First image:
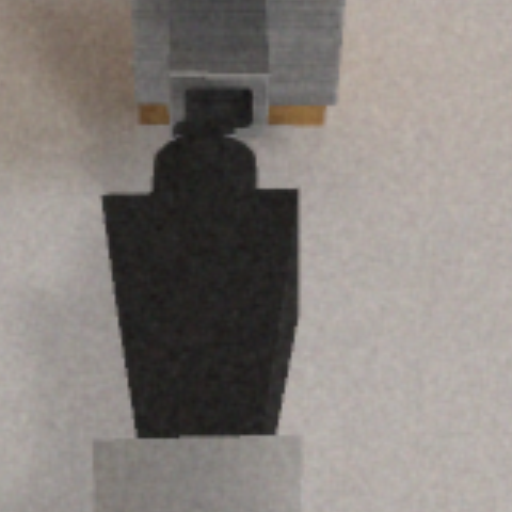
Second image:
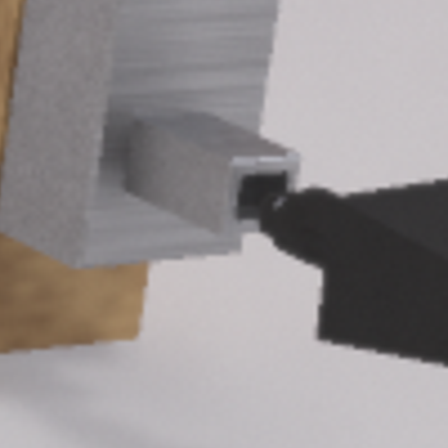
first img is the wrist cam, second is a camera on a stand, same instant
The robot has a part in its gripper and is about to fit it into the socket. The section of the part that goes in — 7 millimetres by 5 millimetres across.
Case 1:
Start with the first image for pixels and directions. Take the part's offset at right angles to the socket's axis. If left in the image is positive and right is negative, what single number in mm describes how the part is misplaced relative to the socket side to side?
+1.6 mm
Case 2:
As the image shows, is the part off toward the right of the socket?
No
